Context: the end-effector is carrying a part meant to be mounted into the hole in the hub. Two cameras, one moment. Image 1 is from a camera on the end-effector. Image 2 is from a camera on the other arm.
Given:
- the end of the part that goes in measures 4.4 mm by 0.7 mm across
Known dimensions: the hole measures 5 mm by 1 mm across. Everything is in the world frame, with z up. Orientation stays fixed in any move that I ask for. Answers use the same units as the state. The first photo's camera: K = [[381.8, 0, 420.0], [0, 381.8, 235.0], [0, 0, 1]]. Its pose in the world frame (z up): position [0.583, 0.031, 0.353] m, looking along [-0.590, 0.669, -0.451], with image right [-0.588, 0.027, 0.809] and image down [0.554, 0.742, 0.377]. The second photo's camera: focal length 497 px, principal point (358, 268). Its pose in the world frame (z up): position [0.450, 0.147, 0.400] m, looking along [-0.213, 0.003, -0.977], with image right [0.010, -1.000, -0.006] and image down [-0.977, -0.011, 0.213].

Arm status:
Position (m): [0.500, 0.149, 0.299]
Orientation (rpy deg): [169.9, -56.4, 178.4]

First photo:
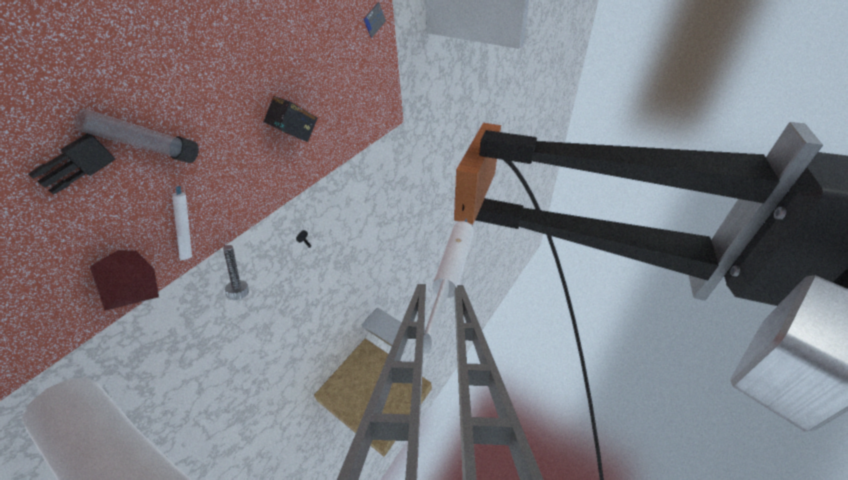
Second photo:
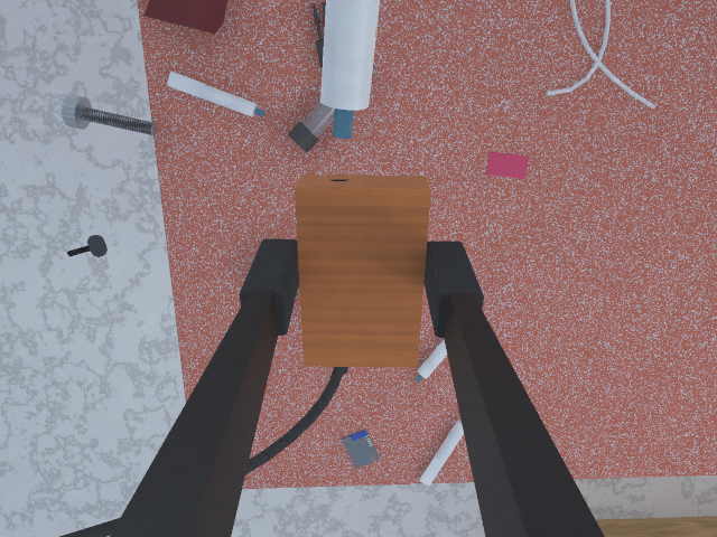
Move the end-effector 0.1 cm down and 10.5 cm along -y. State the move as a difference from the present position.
[0.000, -0.105, -0.001]

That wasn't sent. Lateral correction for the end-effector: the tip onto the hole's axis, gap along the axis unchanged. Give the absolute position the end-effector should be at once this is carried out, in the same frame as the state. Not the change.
[0.501, 0.150, 0.294]
